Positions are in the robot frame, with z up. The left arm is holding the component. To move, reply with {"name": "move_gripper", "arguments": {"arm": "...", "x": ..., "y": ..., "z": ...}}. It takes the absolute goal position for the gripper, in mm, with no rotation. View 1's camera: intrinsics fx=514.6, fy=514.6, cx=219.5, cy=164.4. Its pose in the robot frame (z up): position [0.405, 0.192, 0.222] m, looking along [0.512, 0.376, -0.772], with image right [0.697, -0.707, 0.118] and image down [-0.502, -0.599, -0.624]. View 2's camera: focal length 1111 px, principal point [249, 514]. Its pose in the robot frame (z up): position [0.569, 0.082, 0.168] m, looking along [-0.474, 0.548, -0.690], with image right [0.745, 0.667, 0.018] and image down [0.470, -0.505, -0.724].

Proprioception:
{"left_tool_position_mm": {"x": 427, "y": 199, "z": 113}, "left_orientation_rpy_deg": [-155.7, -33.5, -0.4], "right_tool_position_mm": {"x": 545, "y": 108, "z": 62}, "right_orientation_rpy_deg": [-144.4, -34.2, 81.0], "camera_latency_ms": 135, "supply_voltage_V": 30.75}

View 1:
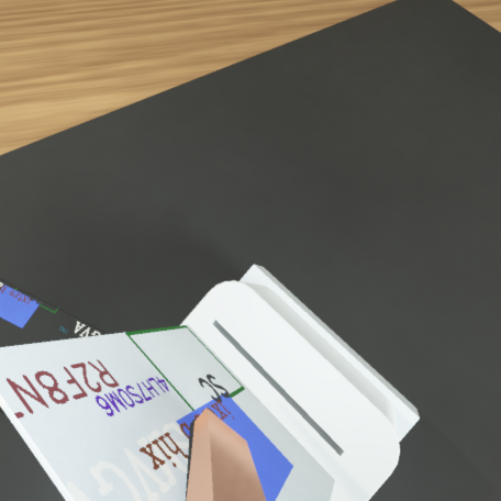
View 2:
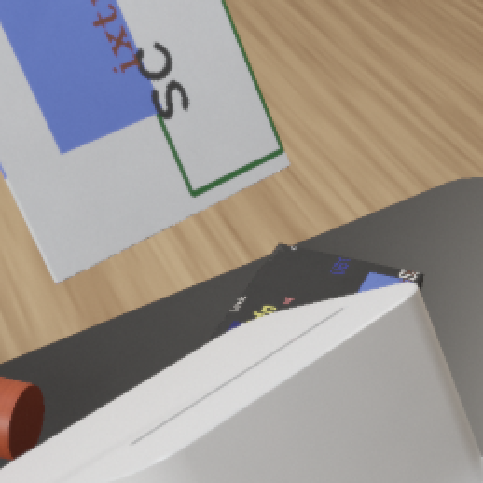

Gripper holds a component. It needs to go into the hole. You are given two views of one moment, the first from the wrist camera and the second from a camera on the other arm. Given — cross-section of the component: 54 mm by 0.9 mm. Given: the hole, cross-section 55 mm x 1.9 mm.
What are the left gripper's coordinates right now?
{"x": 427, "y": 199, "z": 113}
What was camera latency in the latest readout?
135 ms
